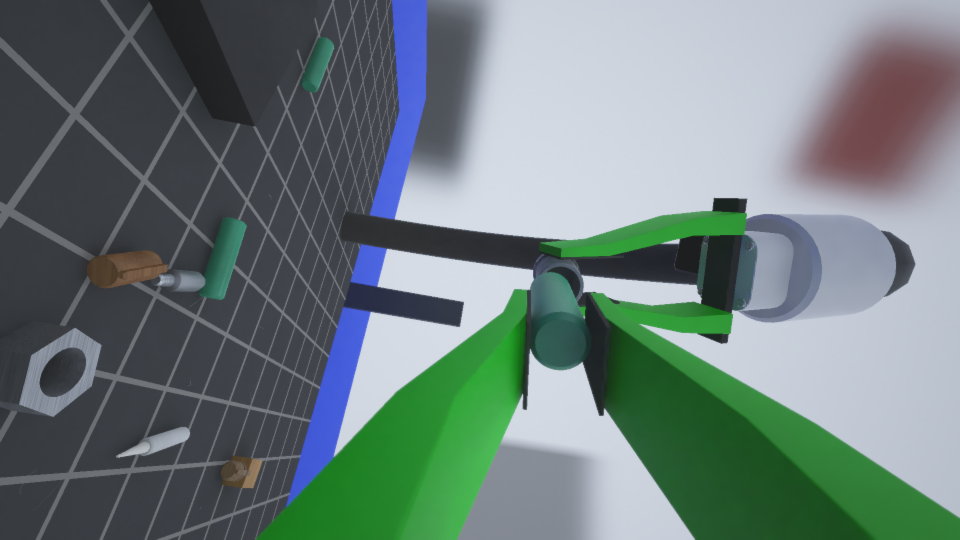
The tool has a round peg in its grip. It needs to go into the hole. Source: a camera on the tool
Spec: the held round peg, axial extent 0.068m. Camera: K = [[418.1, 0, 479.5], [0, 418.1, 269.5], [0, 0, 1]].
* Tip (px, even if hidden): [549, 291]
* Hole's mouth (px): [560, 286]
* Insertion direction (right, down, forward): [0.12, -0.18, 0.98]
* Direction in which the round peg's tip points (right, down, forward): [0.12, -0.18, 0.98]
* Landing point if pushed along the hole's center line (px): [548, 285]
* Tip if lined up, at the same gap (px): [562, 292]
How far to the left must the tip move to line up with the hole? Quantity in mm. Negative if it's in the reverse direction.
-5.5
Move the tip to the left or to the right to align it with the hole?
Right
